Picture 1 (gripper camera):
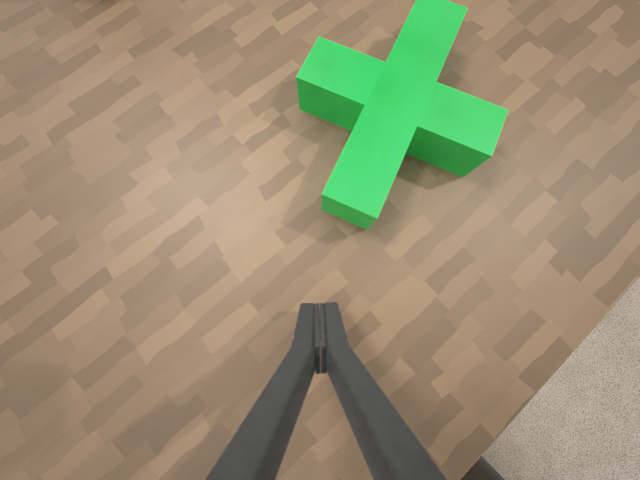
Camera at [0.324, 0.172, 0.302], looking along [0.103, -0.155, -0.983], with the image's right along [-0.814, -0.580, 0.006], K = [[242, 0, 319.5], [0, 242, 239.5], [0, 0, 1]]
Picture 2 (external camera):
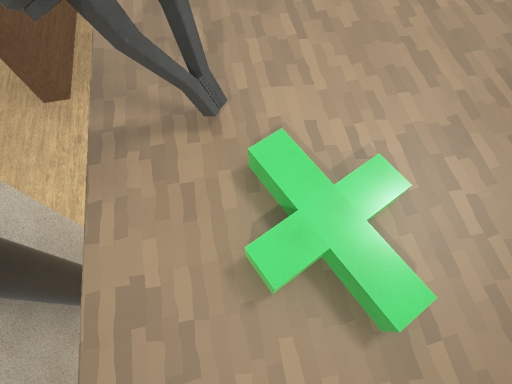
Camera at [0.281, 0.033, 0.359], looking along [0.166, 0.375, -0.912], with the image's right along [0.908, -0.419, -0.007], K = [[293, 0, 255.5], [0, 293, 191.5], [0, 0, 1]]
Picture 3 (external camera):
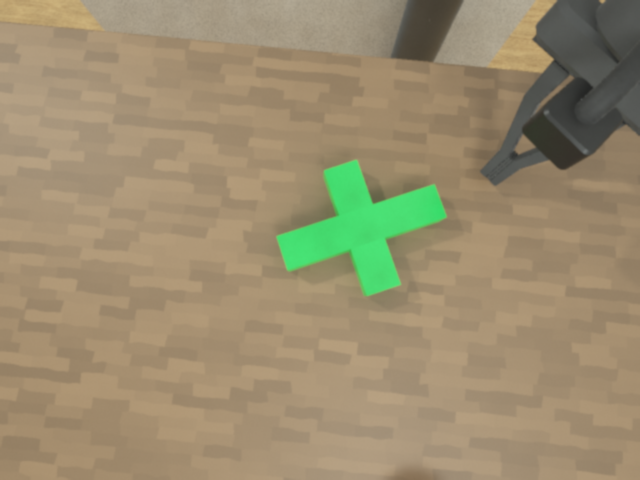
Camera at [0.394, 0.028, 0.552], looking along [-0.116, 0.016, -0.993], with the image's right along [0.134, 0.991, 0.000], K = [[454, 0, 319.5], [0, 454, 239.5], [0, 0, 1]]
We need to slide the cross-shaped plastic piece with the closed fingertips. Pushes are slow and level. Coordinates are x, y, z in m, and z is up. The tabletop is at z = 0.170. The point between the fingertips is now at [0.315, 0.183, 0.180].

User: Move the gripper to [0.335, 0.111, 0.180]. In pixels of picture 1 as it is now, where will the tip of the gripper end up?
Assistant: [368, 179]

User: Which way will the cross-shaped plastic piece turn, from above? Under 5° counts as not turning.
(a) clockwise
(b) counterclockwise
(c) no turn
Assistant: c
